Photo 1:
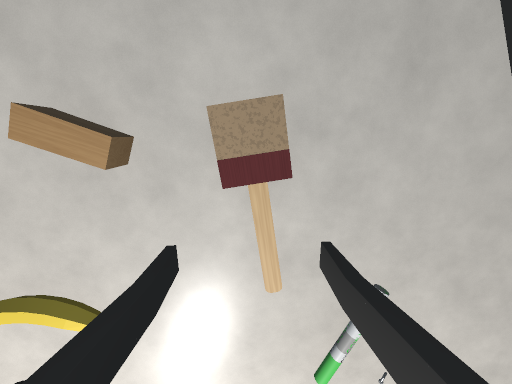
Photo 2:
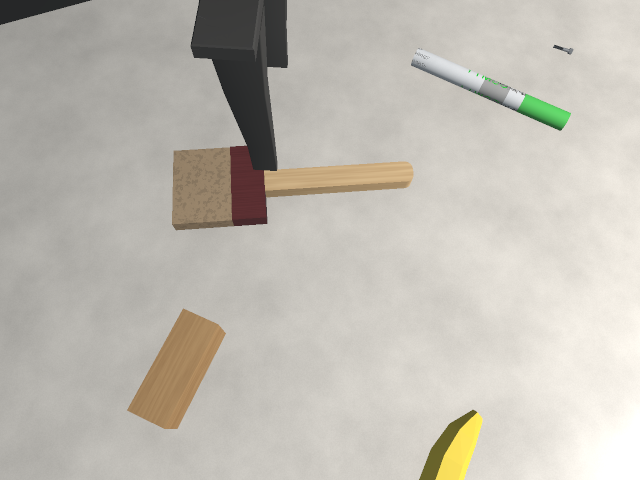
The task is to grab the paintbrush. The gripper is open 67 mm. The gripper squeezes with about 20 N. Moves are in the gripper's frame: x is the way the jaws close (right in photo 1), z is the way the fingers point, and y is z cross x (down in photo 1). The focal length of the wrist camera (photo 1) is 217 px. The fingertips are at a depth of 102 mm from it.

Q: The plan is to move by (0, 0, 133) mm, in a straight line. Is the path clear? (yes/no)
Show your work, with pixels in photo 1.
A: Path of the gripper's tip: (249, 256) to (248, 188)
Height above the table: 113 mm to -20 mm
After 114 mm, a finger hits the table at (214, 200).
Answer: no

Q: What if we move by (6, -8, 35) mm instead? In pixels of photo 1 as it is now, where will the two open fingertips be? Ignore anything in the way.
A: (204, 215) and (312, 213)

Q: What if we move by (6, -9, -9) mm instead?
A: (184, 251) and (343, 247)

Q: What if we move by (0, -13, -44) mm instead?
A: (118, 309) and (377, 300)

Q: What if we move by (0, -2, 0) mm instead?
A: (177, 253) and (320, 250)
